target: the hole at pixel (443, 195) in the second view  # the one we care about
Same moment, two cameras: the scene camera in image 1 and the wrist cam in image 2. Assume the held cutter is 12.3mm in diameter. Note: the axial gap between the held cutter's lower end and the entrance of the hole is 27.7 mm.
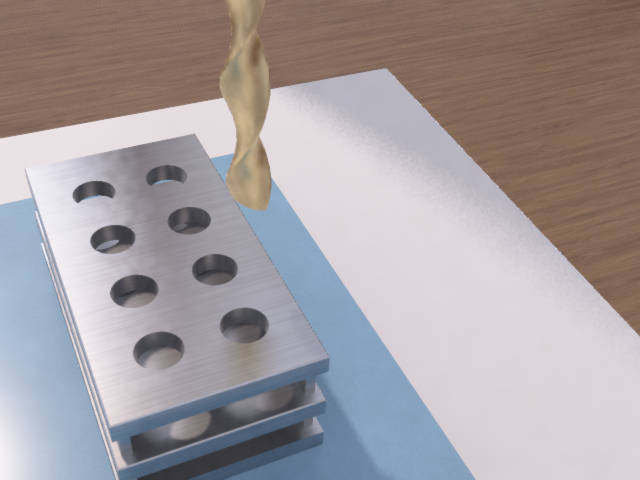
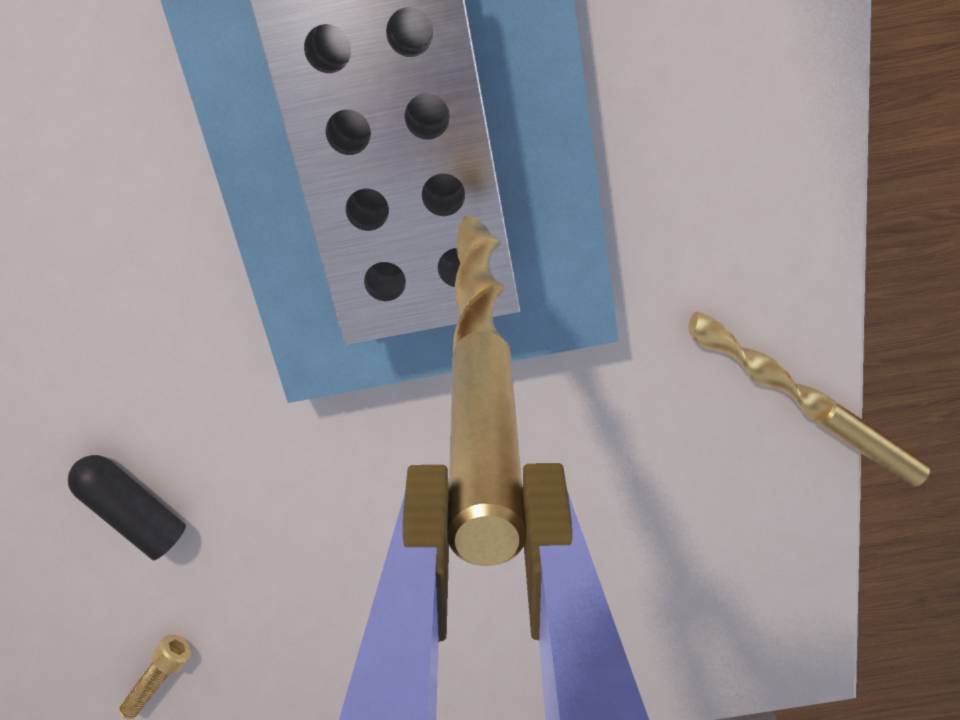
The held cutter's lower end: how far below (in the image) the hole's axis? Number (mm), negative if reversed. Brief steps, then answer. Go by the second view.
Leading end at [478, 232], hole at [443, 195]
Gap along the axis ≈ 27.7 mm
Pushed straight in, it lands at [474, 206]
Its miss has a component of 11.7 px toward the bottom of the picture
Scale that way ≈ 3.15 px/mm
Offset = 11.7 / 3.15 = 3.7 mm
So: 3.7
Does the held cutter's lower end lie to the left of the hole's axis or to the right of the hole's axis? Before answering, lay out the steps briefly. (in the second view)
Leading end at [478, 232], hole at [443, 195]
Gap along the axis ≈ 27.7 mm
Pushed straight in, it lands at [474, 206]
Its miss has a component of 31.2 px to the right
Scale that way ≈ 3.2 px/mm
Offset = 31.2 / 3.2 = 9.8 mm
So: Right
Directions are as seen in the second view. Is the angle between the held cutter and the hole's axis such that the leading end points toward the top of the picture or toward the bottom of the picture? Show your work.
Leading end at [478, 232]
50 mm back along its center line: [480, 307]
If it were straight, that would be at [486, 294]
The difference has a component of 13.2 px toward the bottom of the picture
At about 3.98 px/mm, that's 13.2 / 3.98 = 3.3 mm
Its rear end leans asin(3.3 / 50) = 4° that way, so its leading end points toward the top of the picture
So: Up
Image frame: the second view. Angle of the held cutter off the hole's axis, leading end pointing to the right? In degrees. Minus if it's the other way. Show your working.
Leading end at [478, 232]
50 mm back along its center line: [480, 307]
If it were straight, that would be at [486, 294]
The difference has a component of 6.4 px to the left
At about 4.25 px/mm, that's 6.4 / 4.25 = 1.5 mm
Its rear end leans asin(1.5 / 50) = 2° that way, so its leading end points to the right
So: 2
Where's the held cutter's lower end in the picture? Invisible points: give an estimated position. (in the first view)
[249, 199]
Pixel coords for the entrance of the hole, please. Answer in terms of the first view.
[214, 269]
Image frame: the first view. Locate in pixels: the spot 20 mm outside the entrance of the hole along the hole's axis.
[212, 217]
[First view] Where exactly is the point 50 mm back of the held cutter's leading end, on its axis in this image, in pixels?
[243, 40]
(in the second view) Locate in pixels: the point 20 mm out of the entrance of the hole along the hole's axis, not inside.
[443, 212]
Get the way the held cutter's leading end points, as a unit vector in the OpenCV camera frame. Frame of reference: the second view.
[-0.01, -0.48, 0.88]
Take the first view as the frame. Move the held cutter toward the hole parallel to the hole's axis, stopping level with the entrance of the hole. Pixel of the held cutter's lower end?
[249, 273]
